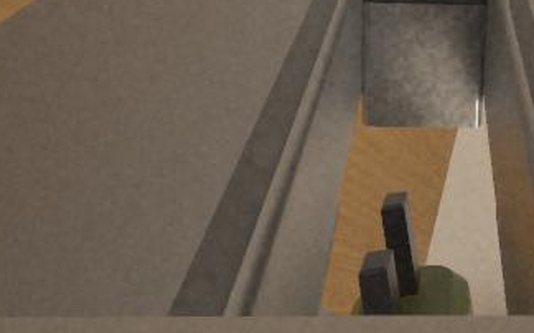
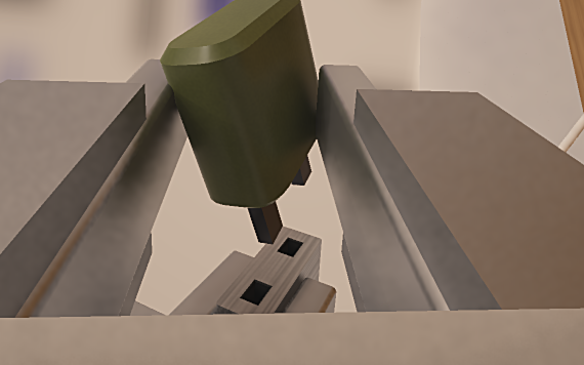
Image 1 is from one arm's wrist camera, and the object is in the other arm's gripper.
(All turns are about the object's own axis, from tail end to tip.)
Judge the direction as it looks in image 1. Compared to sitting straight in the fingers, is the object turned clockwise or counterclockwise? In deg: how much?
counterclockwise, 26°

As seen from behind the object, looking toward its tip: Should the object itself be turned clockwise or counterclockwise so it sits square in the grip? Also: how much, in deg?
counterclockwise, 26°

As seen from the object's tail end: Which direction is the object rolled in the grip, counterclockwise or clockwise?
clockwise

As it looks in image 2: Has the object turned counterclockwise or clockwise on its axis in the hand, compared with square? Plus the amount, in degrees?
clockwise, 26°
